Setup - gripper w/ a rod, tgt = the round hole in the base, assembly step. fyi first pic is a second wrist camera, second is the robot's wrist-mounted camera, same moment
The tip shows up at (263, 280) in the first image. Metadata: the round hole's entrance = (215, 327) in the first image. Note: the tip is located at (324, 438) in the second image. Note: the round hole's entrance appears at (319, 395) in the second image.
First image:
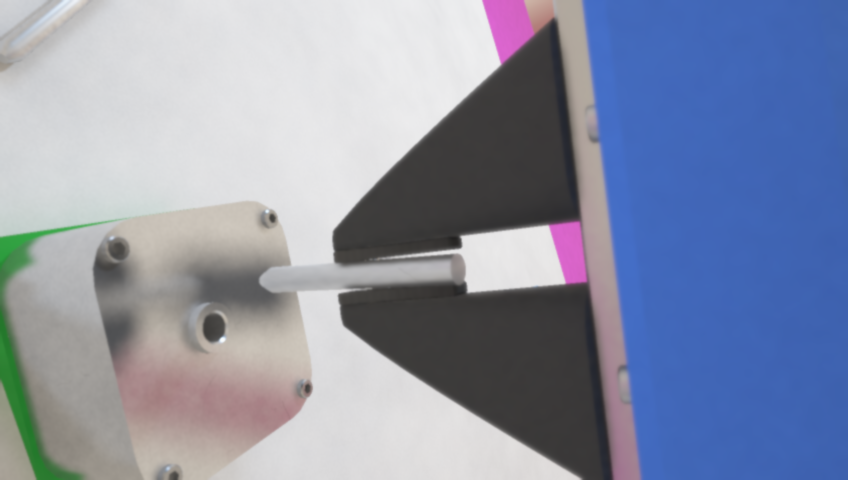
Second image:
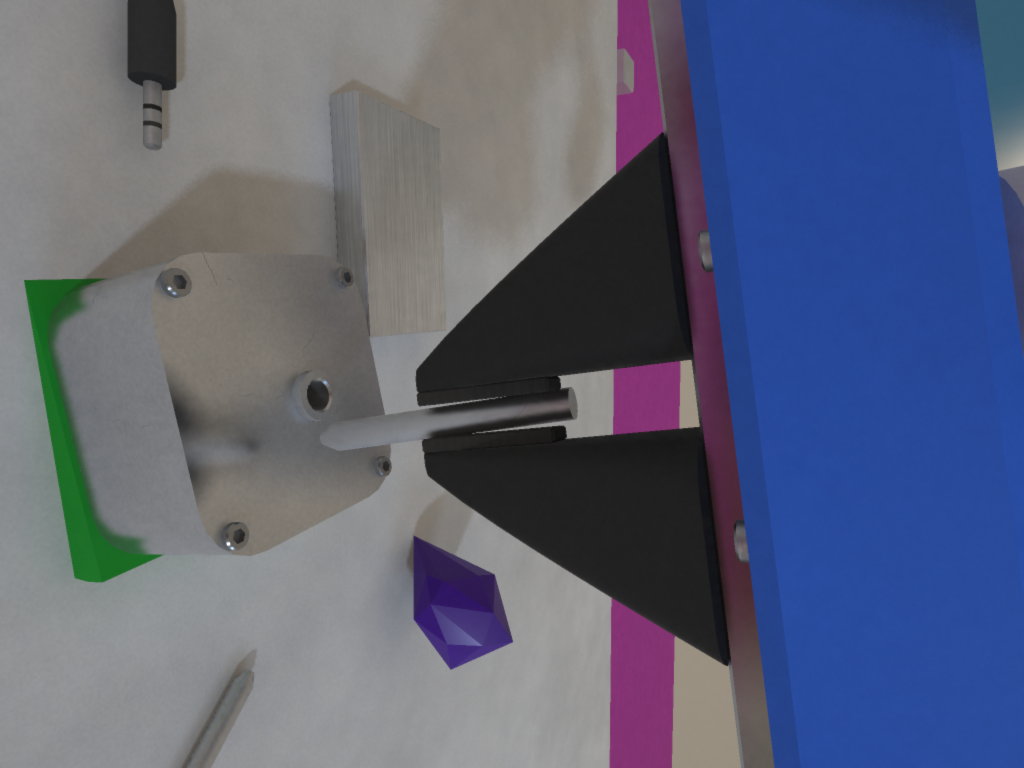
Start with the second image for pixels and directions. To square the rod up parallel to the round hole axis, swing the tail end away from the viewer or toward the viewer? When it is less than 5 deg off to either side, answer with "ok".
Toward
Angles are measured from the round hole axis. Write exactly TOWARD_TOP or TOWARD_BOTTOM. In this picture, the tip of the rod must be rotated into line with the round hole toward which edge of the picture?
TOWARD_TOP
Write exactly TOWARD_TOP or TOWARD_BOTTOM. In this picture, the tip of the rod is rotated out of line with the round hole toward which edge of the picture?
TOWARD_BOTTOM
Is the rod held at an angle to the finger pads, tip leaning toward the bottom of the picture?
Yes
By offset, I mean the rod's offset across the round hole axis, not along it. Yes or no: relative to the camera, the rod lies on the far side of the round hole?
No
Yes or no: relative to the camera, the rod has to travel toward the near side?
No
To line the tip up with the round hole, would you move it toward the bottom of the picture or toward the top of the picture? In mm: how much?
Up, 8.9 mm
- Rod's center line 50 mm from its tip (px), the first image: (454, 269)
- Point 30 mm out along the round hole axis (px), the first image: (327, 320)
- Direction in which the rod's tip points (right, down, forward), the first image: [-0.83, 0.08, 0.55]
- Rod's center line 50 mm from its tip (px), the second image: (569, 403)
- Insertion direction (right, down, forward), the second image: [-0.89, 0.11, 0.45]
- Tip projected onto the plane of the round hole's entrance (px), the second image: (295, 441)
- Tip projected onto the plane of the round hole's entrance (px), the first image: (238, 283)
